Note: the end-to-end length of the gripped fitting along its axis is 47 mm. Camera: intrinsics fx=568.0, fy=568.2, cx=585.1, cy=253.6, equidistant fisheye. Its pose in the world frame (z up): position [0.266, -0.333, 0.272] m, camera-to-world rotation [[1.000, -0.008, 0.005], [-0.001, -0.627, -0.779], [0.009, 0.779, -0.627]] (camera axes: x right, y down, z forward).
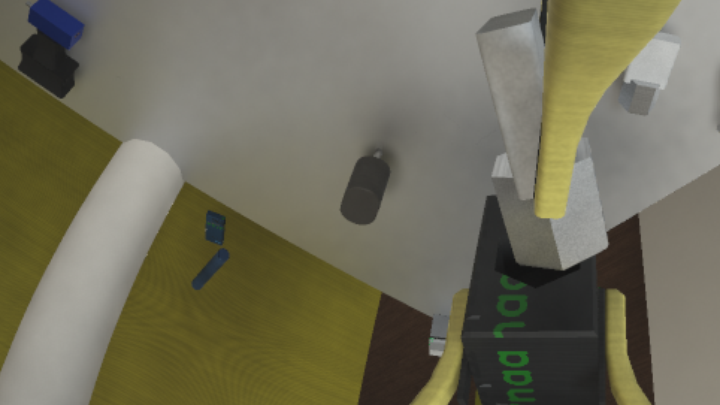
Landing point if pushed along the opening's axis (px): (565, 290)
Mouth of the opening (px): (538, 252)
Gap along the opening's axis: 0.0145 m

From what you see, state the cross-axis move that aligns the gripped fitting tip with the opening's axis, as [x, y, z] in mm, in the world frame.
[-6.8, -1.6, -12.4]
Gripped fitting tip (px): (562, 243)

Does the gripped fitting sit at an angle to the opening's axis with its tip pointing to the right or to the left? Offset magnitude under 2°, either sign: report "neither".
Right

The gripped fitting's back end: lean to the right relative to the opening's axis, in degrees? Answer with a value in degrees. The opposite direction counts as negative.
-8

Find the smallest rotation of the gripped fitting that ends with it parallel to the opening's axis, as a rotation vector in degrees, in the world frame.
[13, -1, -10]
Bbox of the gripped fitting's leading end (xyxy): [519, 221, 606, 269]
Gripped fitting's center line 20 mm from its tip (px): (541, 154)
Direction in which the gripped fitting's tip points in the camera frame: [0.19, 0.84, 0.51]

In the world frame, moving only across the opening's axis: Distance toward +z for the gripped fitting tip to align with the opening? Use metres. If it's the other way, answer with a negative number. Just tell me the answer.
-0.0124
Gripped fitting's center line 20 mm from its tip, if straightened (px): (557, 164)

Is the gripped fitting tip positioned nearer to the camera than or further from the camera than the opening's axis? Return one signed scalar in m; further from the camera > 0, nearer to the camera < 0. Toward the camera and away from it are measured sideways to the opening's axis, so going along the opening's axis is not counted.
-0.0131

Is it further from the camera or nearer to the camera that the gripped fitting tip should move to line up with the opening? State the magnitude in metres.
0.0131 m further

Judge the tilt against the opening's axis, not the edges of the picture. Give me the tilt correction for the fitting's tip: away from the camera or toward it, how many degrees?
Away from the camera, 14°

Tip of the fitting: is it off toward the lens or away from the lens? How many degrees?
Toward the lens, 14°
